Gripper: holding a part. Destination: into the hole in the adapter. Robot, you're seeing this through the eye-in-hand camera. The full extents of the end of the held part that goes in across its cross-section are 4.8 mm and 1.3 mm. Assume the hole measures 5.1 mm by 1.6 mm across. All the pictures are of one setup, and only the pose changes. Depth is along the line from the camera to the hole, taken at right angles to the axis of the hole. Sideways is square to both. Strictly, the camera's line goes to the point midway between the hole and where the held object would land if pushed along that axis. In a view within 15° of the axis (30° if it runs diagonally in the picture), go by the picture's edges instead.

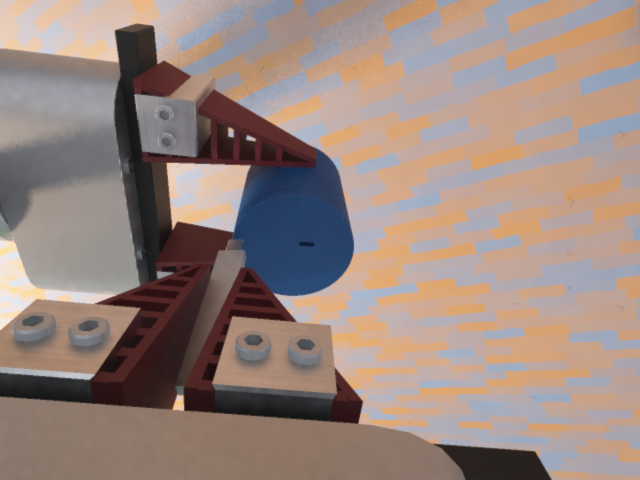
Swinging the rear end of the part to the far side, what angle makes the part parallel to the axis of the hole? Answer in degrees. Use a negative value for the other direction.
-1
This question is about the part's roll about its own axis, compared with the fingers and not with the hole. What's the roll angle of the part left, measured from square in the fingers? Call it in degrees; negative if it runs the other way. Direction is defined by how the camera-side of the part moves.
9
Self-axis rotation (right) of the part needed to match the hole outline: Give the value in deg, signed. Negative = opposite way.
9
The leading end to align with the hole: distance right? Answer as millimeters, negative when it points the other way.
22.0

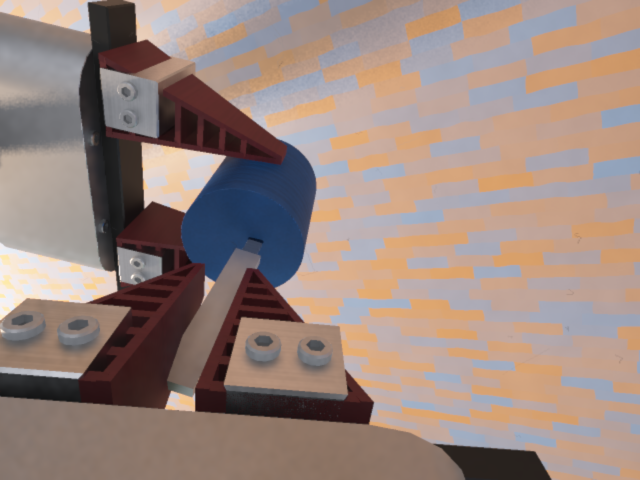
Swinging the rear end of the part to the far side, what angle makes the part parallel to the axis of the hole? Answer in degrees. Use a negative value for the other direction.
-2
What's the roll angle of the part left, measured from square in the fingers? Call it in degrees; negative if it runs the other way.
-7
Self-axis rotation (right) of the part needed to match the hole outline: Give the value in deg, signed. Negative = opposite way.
-3
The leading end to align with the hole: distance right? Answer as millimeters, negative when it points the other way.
-0.1

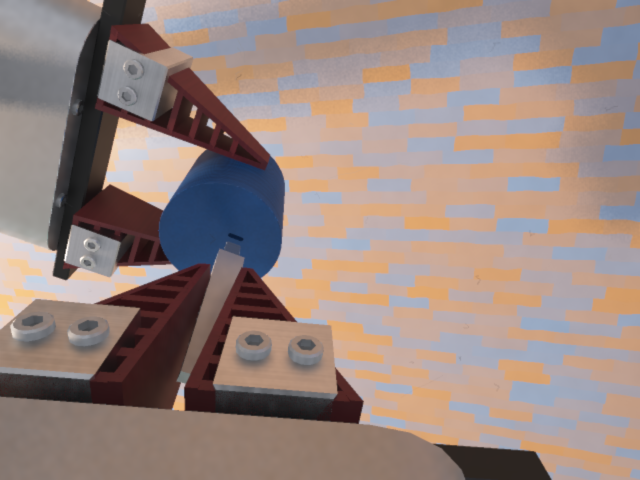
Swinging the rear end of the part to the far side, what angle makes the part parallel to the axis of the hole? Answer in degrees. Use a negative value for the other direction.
0
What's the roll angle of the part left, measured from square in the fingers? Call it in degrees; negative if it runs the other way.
-19
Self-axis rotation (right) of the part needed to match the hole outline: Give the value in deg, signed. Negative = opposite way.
0
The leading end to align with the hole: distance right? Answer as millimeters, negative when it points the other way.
0.0

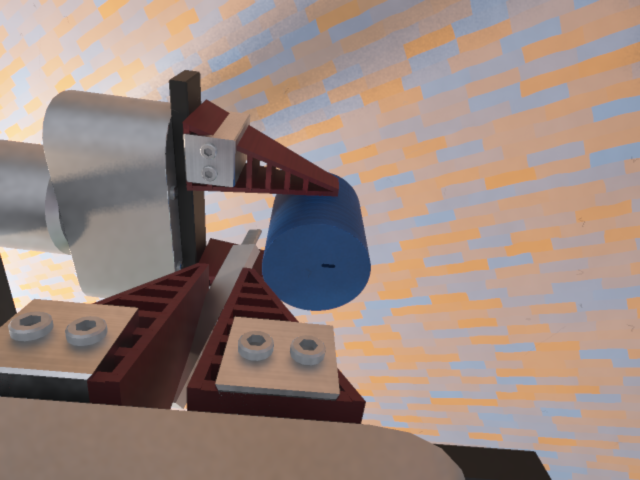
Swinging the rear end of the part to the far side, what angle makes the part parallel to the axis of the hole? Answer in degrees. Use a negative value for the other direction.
-17
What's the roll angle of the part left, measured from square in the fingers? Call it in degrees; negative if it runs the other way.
27
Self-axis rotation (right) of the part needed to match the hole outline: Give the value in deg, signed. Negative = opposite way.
25
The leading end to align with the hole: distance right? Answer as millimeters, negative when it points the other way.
24.6

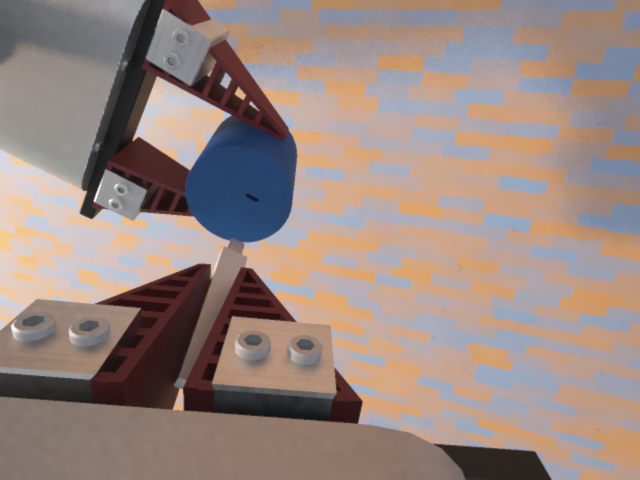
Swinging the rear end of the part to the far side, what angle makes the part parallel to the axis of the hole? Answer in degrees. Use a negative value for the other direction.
0
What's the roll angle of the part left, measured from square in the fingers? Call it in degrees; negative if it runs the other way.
-24
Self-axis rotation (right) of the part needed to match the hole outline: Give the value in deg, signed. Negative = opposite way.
1
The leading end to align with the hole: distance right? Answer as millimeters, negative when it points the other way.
0.6
